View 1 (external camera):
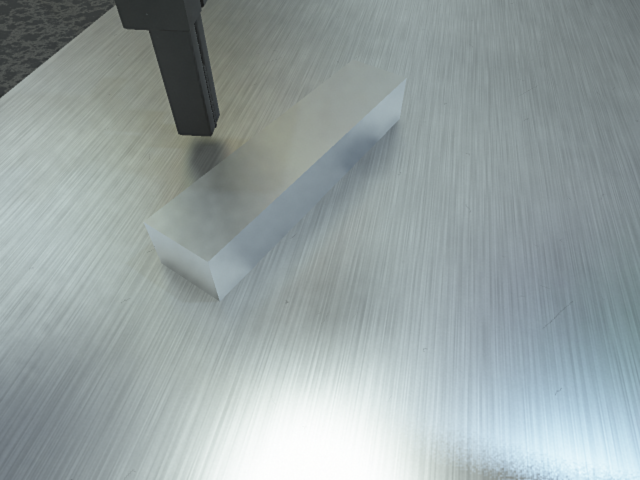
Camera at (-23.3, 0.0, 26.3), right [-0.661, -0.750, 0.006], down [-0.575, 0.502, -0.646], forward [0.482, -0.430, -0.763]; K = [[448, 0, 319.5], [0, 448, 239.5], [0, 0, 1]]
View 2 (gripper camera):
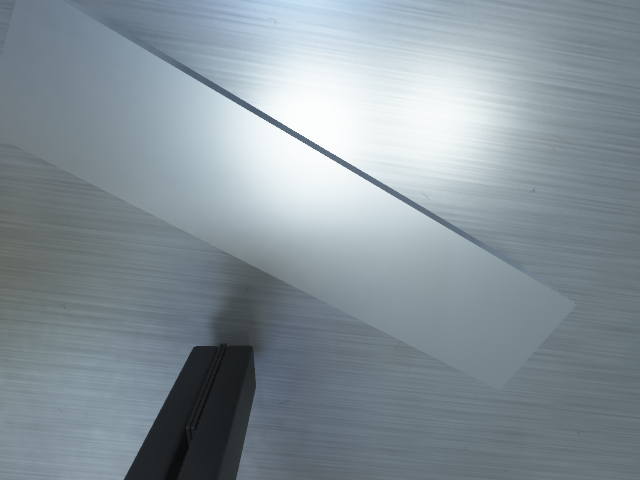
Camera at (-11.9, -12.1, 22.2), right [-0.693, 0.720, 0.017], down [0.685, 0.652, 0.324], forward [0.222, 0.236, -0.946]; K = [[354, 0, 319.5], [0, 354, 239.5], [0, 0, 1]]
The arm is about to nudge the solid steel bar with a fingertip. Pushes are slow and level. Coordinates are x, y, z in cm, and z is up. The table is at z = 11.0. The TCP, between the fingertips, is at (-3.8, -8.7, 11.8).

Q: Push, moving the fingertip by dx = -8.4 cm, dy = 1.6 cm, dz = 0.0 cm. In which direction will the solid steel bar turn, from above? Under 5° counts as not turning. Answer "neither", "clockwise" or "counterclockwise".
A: counterclockwise

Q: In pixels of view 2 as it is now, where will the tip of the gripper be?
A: (438, 229)

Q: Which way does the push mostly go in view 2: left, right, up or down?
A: right

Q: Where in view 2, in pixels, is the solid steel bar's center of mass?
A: (309, 212)

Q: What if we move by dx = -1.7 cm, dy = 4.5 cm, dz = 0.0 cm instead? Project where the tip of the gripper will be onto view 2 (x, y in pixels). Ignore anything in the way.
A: (348, 406)

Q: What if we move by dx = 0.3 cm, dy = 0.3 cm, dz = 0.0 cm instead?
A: (226, 374)
